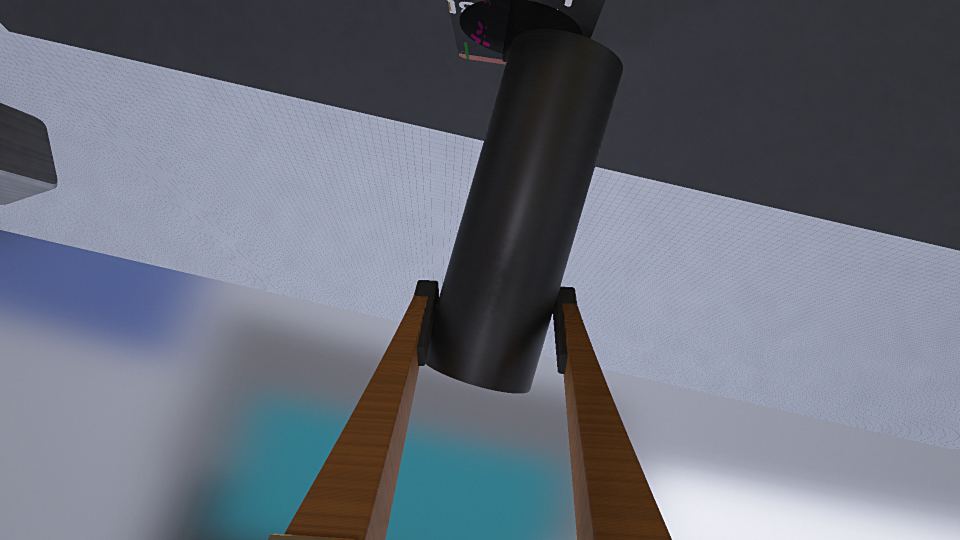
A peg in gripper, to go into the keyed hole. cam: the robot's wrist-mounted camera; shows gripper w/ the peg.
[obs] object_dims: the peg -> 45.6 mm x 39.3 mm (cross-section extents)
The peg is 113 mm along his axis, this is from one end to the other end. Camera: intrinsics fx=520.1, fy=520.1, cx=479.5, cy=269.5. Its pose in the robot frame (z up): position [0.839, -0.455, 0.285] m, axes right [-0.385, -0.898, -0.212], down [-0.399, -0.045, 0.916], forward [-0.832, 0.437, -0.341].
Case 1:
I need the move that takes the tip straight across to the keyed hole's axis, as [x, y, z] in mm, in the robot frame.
[14.3, 12.0, 3.8]
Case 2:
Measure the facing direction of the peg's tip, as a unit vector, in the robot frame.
[0.29, -0.21, -0.93]
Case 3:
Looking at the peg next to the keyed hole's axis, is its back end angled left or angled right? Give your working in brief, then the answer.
Tip at (566, 58)
50 mm back along its center line: (526, 198)
If it were straight, that would be at (543, 201)
The difference has a component of 17.1 px left
At about 2.89 px/mm, that's 17.1 / 2.89 = 5.9 mm
Its back end leans asin(5.9 / 50) = 7° that way, so its tip points right
Answer: Left
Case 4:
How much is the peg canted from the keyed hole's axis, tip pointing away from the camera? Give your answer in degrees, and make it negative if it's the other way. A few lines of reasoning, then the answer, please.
If it were straight, the peg would be seen about 67° from end-on
It's seen about 67° from end-on
Its back end leans 67 - 67 = 0°
Answer: 0
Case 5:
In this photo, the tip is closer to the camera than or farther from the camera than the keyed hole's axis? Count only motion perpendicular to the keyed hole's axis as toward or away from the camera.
Farther
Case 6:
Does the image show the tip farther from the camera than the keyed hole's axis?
Yes
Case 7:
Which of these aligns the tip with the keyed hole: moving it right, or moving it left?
Left
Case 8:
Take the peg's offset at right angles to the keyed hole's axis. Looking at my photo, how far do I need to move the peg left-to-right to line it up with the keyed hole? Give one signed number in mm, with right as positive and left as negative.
-16.9 mm
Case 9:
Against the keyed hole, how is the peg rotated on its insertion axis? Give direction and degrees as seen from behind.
Anticlockwise 4°
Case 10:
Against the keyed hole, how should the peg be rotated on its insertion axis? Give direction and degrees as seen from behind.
Clockwise 4°
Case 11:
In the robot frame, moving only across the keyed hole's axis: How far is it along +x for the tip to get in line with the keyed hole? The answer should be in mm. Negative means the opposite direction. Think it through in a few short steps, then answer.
Move right ≈ -16.9 mm, along [-0.40, -0.92, -0.04]
Move farther from the camera ≈ -8.8 mm, along [-0.85, 0.39, -0.35]
x: -16.9 × -0.4 + -8.8 × -0.85 = 14.2 mm
Answer: +14.2
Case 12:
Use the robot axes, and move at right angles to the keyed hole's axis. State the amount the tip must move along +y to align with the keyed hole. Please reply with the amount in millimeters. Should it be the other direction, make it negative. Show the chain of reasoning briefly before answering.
Move right ≈ -16.9 mm, along [-0.40, -0.92, -0.04]
Move farther from the camera ≈ -8.8 mm, along [-0.85, 0.39, -0.35]
y: -16.9 × -0.92 + -8.8 × 0.39 = 12.1 mm
Answer: +12.1
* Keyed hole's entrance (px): (520, 31)
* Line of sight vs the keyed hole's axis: 65 degrees
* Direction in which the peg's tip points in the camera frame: [0.28, -0.96, -0.01]
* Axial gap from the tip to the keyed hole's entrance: 3.1 mm
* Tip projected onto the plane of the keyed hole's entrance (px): (568, 50)
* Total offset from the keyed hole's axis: 19.1 mm
